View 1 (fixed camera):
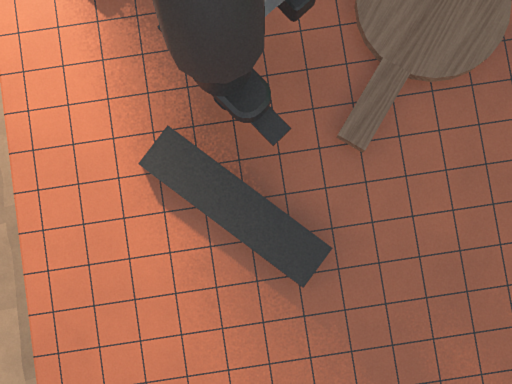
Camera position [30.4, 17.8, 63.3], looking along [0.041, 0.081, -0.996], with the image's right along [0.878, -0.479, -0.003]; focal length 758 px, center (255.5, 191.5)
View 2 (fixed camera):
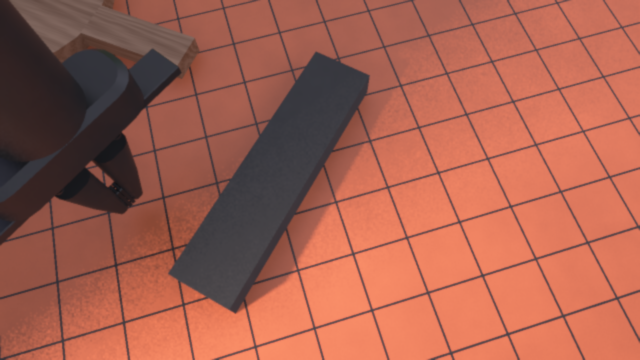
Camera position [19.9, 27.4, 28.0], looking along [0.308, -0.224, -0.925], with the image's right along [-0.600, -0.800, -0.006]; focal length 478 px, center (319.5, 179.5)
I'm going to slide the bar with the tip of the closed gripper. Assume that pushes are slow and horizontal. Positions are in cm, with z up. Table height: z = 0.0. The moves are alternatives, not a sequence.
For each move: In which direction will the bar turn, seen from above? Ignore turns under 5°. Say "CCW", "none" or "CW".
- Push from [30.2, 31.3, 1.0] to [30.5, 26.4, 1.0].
CCW
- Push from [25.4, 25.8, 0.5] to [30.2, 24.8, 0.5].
CW
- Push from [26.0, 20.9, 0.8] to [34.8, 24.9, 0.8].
CW
